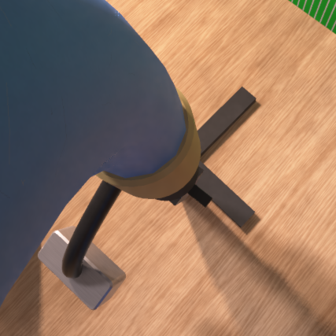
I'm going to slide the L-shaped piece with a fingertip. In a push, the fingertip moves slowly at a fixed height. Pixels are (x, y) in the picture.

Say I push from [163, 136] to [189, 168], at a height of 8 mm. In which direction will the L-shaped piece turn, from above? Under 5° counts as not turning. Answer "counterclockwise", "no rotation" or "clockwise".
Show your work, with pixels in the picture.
In the picture, it goes mostly down.
The center of mass is at [215, 155].
The push's line passes left of the center of mass.
Pushing down, left of the center of mass, turns it counterclockwise.
Answer: counterclockwise
